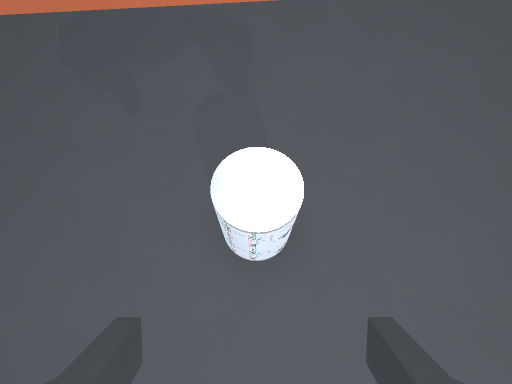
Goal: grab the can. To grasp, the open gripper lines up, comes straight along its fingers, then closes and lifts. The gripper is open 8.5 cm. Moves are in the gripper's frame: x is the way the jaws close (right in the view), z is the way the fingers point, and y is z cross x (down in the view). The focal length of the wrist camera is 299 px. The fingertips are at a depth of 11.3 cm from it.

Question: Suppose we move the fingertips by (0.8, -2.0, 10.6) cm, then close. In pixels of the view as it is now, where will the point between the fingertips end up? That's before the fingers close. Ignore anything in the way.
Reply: (265, 226)

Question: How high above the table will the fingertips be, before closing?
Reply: 11.6 cm

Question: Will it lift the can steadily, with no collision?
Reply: No

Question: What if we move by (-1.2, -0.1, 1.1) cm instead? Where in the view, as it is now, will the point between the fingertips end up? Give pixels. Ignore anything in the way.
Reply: (225, 323)
